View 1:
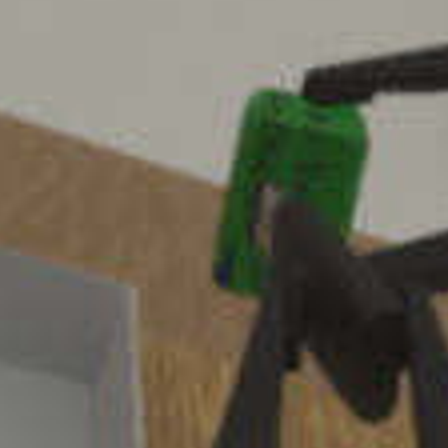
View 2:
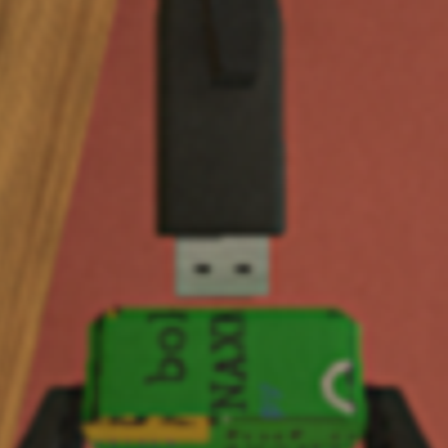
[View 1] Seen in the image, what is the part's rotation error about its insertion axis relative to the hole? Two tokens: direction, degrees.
anticlockwise 8

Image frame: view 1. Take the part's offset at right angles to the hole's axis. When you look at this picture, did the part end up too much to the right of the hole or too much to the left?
right

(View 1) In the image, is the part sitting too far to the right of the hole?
Yes

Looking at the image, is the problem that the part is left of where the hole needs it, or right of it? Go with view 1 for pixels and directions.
It's right of it.

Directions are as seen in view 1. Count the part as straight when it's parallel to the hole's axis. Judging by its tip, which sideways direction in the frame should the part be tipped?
Right

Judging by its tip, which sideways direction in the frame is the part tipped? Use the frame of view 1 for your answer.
Left

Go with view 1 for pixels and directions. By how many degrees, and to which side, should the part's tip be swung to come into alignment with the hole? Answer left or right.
22 degrees, right

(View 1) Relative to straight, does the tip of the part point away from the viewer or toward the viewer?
toward

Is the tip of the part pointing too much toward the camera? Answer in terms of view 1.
Yes
